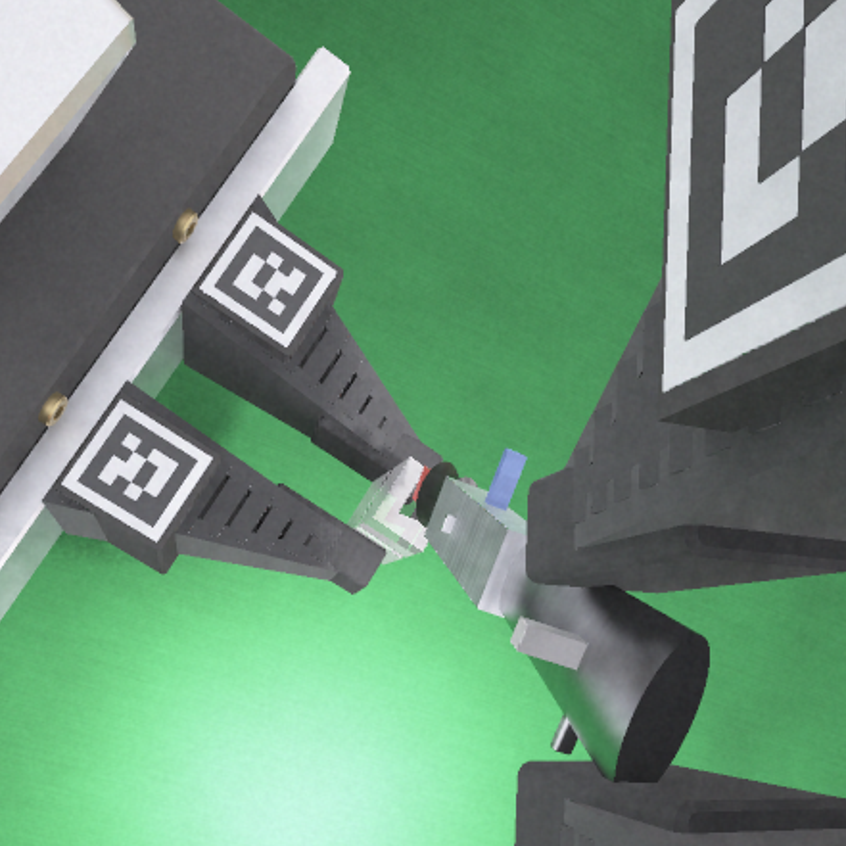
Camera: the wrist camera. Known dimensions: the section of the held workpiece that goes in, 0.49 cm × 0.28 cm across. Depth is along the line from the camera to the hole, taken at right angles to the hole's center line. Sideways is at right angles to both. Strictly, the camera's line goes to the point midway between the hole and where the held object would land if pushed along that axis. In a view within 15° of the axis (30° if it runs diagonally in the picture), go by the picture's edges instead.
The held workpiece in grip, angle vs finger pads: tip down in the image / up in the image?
up

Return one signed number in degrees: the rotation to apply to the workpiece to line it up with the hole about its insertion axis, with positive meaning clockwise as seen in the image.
16

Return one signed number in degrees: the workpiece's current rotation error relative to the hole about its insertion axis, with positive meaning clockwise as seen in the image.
-16

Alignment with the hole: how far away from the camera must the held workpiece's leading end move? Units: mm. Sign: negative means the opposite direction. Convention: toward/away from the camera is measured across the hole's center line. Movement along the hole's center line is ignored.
+1.0

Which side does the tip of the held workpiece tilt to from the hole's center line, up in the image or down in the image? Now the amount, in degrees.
up, 13°

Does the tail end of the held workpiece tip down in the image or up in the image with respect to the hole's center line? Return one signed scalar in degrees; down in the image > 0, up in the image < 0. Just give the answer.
+13

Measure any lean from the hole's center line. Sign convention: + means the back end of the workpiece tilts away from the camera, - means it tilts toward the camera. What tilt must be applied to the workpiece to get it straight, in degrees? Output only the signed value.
+17

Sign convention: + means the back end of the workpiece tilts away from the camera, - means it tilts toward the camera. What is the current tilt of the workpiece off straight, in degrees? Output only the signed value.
-17
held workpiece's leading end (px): (427, 484)
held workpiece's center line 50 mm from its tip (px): (514, 573)
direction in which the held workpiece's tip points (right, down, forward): [-0.21, -0.32, 0.92]
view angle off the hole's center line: 20°
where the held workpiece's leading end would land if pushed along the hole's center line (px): (405, 496)
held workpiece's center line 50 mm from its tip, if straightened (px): (599, 392)
